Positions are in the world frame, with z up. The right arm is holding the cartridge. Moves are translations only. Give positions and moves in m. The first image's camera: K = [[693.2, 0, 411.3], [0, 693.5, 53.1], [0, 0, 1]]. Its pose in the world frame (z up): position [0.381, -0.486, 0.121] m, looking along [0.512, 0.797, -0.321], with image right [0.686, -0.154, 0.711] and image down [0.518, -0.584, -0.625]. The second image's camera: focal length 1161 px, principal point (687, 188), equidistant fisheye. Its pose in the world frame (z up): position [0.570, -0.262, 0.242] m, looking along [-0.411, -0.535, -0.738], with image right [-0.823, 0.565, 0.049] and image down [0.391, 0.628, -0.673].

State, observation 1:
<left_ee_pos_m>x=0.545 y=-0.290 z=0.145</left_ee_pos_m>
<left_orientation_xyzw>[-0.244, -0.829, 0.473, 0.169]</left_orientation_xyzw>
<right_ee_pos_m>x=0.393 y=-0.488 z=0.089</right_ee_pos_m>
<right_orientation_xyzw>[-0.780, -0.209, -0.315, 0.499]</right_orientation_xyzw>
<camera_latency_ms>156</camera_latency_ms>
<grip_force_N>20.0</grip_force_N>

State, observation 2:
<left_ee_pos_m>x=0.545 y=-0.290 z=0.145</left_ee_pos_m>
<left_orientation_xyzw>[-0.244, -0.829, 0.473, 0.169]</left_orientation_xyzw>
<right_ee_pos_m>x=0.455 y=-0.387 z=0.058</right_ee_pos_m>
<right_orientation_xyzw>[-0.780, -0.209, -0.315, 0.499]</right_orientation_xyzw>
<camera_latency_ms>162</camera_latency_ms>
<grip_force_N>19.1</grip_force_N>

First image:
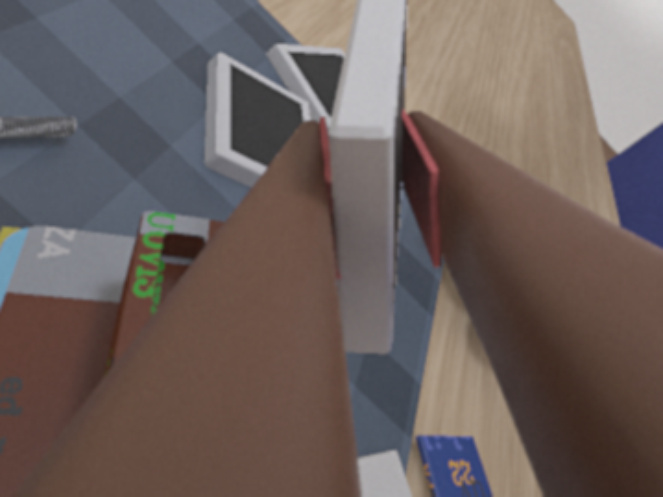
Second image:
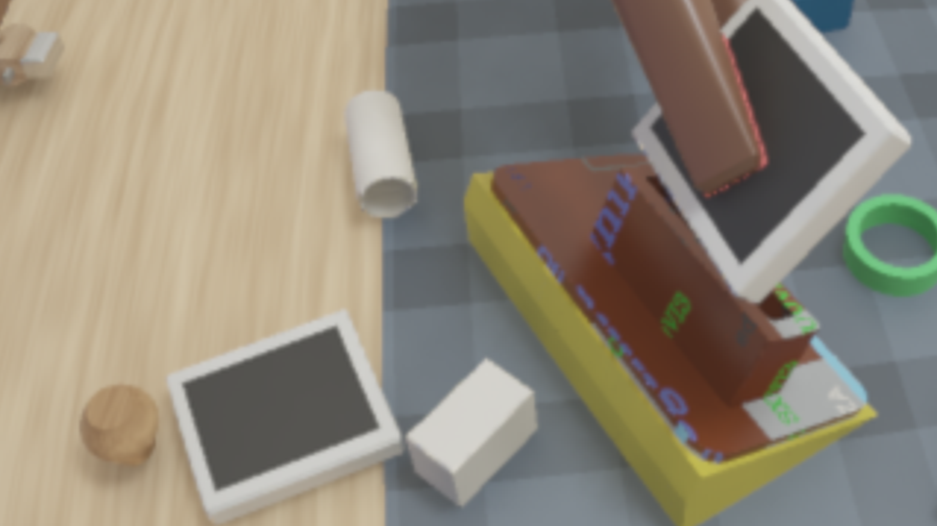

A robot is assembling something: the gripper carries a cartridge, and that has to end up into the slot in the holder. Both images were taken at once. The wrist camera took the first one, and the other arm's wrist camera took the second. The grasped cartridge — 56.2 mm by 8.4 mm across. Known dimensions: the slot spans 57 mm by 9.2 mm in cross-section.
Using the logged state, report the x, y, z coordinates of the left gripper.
x=0.545 y=-0.290 z=0.145
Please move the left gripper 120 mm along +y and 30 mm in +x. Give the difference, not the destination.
x=0.030 y=0.120 z=0.000
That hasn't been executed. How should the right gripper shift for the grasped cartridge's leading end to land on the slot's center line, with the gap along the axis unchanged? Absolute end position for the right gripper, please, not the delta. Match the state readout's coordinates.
x=0.424 y=-0.401 z=0.044
